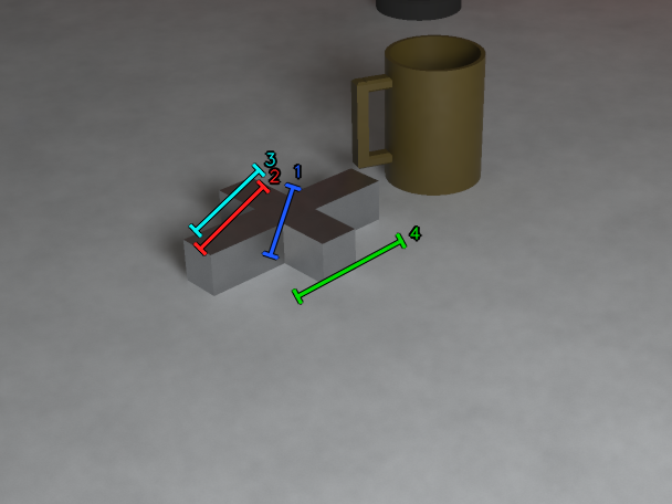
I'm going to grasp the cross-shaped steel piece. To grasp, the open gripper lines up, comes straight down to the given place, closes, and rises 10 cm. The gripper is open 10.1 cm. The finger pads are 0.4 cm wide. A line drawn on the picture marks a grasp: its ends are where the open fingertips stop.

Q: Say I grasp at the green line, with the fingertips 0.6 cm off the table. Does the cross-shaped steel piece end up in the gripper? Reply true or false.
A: false
